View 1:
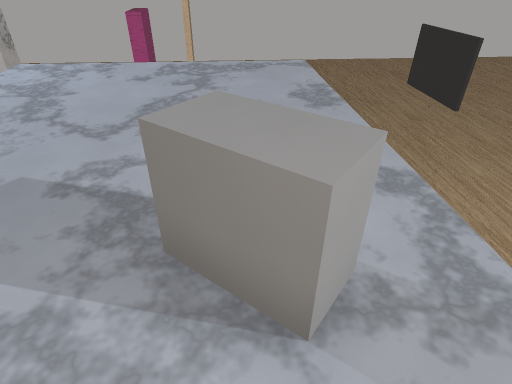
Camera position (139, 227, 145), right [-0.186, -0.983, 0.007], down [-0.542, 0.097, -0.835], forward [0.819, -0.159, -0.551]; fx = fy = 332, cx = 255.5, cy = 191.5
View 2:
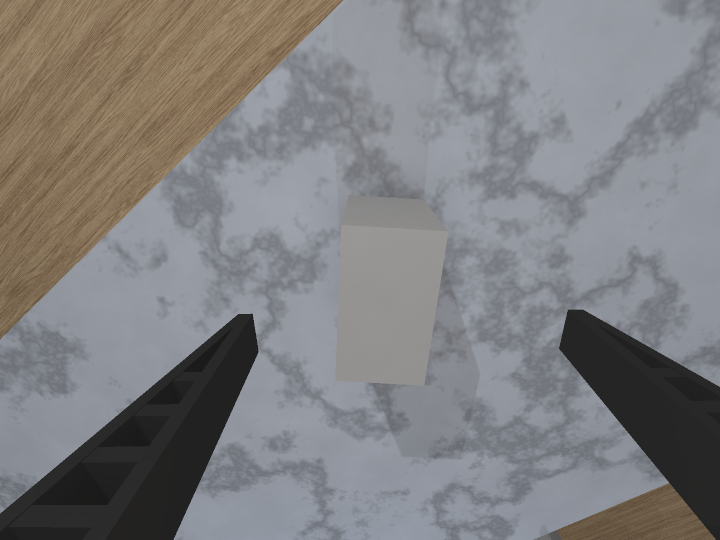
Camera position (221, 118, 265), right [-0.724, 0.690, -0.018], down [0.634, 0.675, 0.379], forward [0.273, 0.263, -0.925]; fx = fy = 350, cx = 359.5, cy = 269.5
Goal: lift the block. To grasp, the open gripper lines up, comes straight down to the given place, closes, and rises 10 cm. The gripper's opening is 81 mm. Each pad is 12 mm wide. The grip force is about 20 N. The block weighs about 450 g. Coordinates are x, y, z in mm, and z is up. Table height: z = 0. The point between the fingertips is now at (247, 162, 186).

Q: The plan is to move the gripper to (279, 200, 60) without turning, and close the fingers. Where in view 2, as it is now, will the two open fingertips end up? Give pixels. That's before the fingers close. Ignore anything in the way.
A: (325, 292) and (450, 291)

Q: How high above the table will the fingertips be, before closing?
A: 60 mm

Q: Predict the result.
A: It's held firmly, and lifts cleanly.
